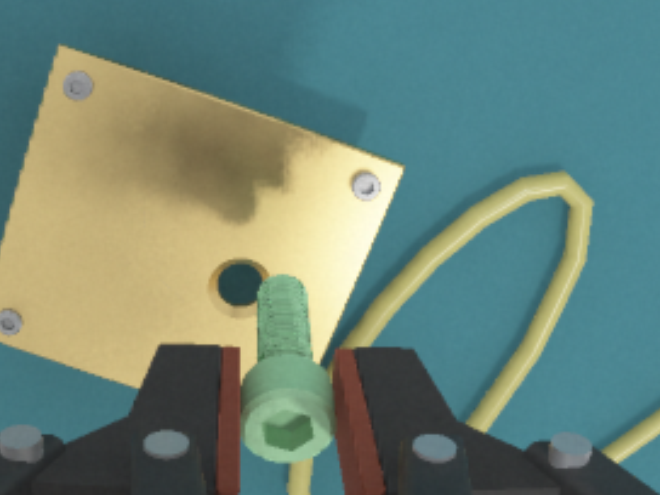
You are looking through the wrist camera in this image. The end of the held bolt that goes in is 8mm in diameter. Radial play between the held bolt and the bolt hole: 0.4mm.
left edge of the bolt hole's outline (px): (216, 290)
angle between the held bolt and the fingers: 8.4 degrees
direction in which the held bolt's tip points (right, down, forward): [0.04, -0.50, 0.86]
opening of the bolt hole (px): (240, 288)
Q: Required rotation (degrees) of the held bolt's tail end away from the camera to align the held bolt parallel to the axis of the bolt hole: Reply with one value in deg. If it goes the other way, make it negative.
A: -9.0
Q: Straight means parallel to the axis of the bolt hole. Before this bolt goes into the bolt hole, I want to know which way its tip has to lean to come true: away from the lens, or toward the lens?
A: Away from the lens
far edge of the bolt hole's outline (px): (241, 310)
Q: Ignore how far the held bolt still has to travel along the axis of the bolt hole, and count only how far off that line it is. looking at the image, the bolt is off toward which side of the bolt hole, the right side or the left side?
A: the right side
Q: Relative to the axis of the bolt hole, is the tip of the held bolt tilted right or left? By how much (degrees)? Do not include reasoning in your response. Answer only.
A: 1.3 degrees right
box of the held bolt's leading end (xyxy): [257, 273, 306, 315]
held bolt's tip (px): (282, 294)
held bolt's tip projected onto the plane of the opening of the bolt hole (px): (277, 249)
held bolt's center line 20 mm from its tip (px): (285, 371)
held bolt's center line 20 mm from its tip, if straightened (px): (288, 351)
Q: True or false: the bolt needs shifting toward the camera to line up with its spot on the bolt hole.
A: False
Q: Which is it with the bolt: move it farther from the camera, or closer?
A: Move it farther from the camera, 7.3 mm.
